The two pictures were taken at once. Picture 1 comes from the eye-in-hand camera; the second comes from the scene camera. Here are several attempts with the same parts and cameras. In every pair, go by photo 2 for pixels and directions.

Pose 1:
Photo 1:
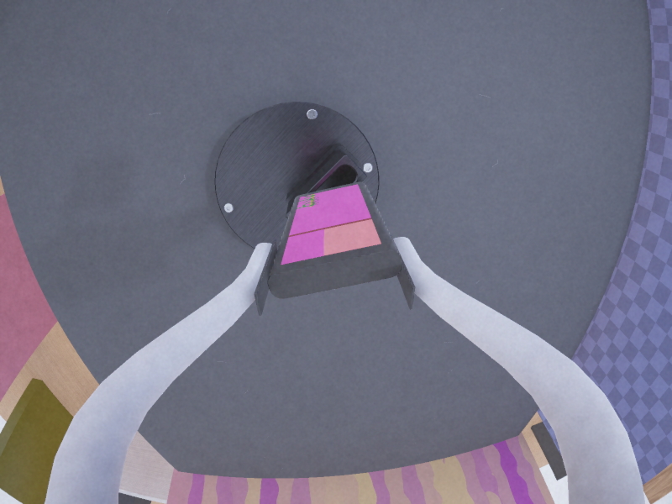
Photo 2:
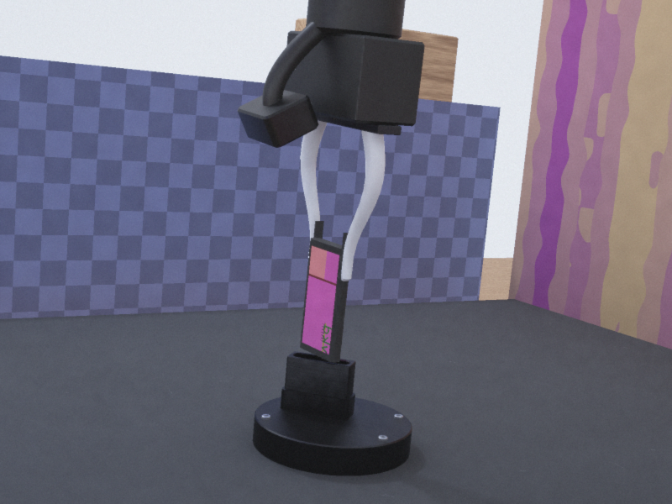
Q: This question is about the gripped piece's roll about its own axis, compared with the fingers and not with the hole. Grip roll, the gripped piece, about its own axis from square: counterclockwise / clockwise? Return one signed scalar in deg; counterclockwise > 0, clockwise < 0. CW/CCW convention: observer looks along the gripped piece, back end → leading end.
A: +11
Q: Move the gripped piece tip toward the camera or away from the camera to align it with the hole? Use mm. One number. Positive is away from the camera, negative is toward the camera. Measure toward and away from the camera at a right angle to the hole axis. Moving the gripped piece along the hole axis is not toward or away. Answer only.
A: -2.0
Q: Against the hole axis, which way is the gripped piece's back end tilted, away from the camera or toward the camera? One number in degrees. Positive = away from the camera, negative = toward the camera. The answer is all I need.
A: -3
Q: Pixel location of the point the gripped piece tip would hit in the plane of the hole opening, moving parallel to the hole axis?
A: (319, 357)
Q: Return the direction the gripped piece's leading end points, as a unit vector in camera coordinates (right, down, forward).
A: [-0.10, 0.97, 0.21]

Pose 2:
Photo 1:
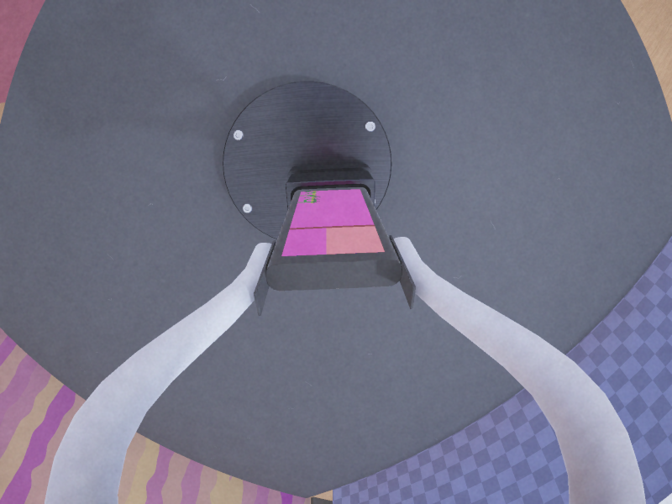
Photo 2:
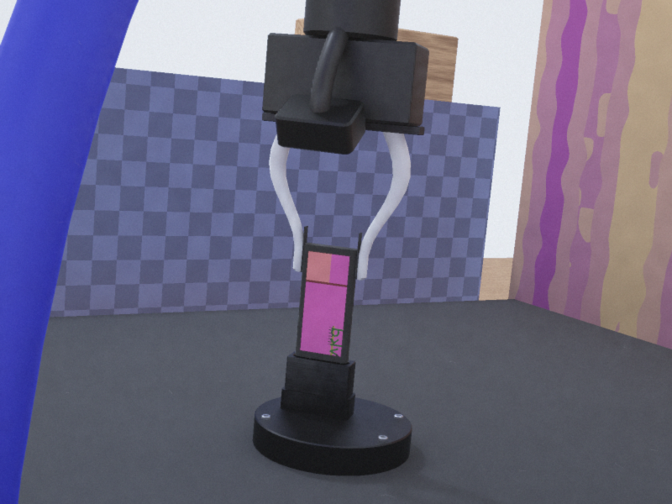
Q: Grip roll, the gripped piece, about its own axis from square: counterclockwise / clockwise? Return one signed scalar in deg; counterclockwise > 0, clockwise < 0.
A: 0
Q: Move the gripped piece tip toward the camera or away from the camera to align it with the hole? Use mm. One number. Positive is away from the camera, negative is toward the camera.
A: 0.0
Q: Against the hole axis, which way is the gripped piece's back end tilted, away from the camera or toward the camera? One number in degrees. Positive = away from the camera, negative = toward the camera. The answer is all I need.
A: 0
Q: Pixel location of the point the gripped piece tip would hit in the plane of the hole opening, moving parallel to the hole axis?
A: (321, 358)
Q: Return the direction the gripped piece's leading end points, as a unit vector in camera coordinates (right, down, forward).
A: [-0.09, 0.99, 0.15]
